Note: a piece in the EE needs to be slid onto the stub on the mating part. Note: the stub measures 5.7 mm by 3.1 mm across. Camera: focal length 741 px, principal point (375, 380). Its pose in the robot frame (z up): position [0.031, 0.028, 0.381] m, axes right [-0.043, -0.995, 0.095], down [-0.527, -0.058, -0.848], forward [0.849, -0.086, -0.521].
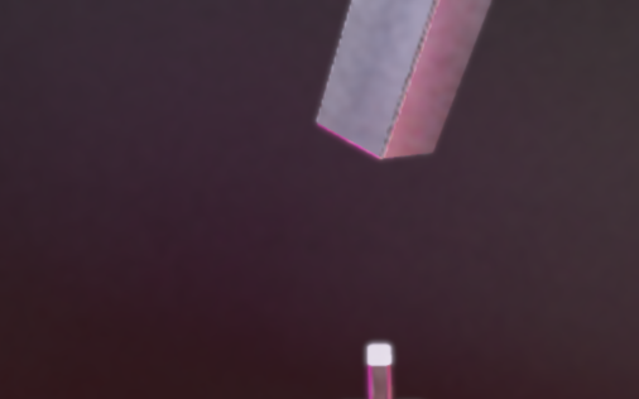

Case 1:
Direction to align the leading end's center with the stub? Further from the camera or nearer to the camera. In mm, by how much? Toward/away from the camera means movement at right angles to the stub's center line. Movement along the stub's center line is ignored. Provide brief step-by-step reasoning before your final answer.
Leading end at (375, 139), stub at (379, 354)
Gap along the axis ≈ 28.3 mm
Pushed straight on, it lands at (380, 361)
Its miss has a component of 7.3 px nearer to the camera
Scale that way ≈ 3.84 px/mm
Offset = 7.3 / 3.84 = 1.9 mm
Answer: Further, 1.9 mm
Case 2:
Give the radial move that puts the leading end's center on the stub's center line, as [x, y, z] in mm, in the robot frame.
[1.9, 0.1, 0.0]
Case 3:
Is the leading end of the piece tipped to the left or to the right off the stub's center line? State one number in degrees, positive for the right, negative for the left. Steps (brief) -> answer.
Leading end at (375, 139)
10 mm back along its center line: (407, 46)
If it were straight, that would be at (373, 40)
The difference has a component of 33.8 px to the right
At about 9.72 px/mm, that's 33.8 / 9.72 = 3.5 mm
Its rear end leans asin(3.5 / 10) = 20° that way, so its leading end points to the left
Answer: -20
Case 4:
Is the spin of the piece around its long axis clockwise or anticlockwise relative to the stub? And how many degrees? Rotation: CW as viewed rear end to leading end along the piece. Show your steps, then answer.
Across its leading end, its midline runs from (343, 122) to (409, 157)
Matched to the stub, that would run from (336, 125) to (414, 153)
So it's rolled about 34° clockwise
Answer: Clockwise, 34°
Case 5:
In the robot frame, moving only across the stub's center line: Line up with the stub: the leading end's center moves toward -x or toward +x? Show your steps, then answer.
Move to the right ≈ -0.2 mm, along [-0.04, -0.99, 0.12]
Move further from the camera ≈ 1.9 mm, along [1.00, -0.04, 0.01]
x: -0.2 × -0.04 + 1.9 × 1.0 = 1.9 mm
Answer: +x
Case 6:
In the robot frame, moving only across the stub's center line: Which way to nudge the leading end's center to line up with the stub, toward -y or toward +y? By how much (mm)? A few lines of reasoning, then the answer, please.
Move to the right ≈ -0.2 mm, along [-0.04, -0.99, 0.12]
Move further from the camera ≈ 1.9 mm, along [1.00, -0.04, 0.01]
y: -0.2 × -0.99 + 1.9 × -0.04 = 0.1 mm
Answer: +y, 0.1 mm
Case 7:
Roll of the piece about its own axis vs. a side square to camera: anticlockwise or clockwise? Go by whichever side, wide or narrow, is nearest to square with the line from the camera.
Clockwise
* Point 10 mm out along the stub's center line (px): (377, 285)
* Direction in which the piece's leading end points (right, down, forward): [-0.33, 0.80, 0.51]
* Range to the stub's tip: 9.8 cm
